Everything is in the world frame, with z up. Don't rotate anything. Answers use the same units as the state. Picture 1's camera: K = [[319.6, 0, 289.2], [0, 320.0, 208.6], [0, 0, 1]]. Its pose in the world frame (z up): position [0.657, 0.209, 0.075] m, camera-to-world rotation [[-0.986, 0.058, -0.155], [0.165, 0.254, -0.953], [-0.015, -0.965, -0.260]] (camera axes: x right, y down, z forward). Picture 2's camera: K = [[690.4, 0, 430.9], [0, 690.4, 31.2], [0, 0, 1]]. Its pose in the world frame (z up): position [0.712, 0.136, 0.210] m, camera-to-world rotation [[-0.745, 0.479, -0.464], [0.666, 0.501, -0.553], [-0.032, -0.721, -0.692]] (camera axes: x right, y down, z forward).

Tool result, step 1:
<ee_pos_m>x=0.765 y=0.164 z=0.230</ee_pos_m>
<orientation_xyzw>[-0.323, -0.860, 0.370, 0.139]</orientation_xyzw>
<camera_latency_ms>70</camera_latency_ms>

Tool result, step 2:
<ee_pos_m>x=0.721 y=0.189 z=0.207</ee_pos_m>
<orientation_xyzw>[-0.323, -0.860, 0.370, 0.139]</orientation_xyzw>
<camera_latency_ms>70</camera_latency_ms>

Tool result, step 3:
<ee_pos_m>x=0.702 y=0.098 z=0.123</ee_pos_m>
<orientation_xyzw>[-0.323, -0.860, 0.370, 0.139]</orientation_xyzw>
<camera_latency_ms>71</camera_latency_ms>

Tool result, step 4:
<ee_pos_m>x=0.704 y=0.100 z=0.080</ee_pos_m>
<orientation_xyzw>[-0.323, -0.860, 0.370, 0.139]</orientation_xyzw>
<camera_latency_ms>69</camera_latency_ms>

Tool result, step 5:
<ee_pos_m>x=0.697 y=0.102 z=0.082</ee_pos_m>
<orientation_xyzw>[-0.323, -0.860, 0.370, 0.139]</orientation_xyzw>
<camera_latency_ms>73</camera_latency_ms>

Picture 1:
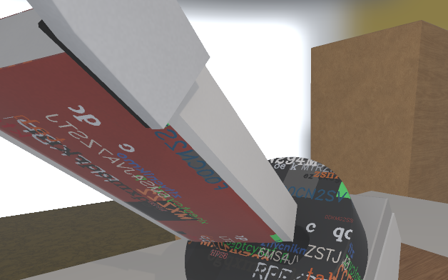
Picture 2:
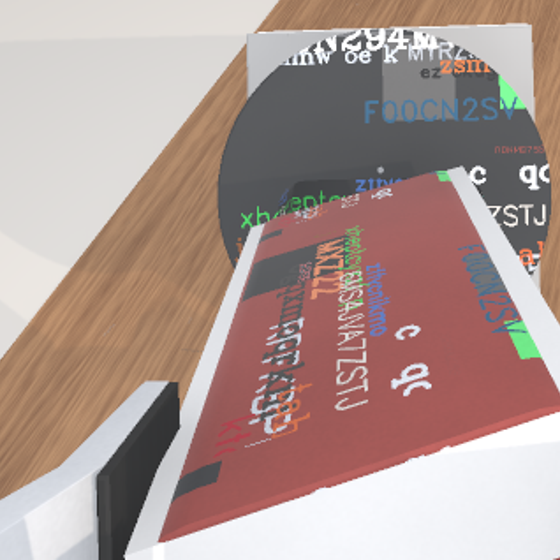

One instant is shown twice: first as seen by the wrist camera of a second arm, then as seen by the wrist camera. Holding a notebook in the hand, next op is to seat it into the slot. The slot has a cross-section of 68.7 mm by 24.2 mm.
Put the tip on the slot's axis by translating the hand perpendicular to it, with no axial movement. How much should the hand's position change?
x=-0.003 y=0.002 z=0.000
